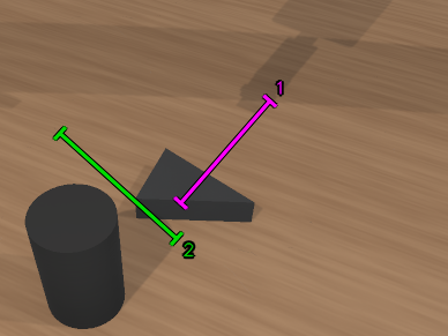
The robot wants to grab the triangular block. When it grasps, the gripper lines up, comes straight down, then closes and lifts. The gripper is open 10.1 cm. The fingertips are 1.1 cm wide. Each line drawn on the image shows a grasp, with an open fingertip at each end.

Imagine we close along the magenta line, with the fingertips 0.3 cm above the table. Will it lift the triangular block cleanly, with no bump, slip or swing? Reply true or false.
false
